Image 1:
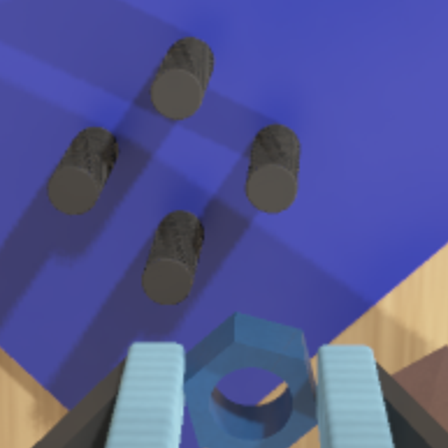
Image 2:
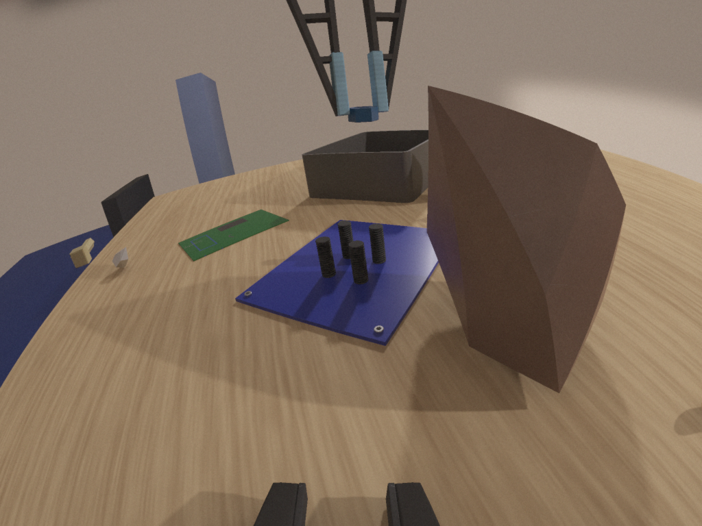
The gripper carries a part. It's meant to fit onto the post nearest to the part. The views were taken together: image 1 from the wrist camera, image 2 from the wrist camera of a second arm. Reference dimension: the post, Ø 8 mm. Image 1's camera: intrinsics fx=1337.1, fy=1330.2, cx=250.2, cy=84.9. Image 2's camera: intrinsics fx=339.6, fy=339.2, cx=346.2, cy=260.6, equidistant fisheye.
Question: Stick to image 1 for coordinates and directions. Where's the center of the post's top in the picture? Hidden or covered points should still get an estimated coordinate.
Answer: (271, 189)
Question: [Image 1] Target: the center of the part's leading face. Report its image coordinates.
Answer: (251, 370)
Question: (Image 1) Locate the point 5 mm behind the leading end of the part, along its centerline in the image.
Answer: (251, 395)
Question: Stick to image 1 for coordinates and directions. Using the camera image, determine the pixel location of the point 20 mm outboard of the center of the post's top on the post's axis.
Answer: (265, 239)
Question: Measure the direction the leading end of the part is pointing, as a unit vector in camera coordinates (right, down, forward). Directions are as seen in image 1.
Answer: [0.00, -0.30, 0.95]
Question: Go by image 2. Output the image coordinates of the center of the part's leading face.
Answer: (363, 120)
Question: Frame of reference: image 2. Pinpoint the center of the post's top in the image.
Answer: (375, 226)
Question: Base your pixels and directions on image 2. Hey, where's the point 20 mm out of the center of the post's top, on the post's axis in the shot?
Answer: (371, 190)
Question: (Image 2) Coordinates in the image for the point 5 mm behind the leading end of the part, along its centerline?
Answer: (362, 110)
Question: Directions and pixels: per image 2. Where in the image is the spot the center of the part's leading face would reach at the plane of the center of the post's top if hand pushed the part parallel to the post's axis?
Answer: (376, 226)
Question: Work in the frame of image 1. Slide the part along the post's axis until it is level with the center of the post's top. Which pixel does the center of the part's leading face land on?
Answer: (271, 194)
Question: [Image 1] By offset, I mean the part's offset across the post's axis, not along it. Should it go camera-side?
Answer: Yes.
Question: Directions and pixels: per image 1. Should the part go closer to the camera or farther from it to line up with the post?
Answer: Closer
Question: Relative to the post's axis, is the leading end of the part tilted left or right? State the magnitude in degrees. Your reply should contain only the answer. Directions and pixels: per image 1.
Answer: Left, 3°
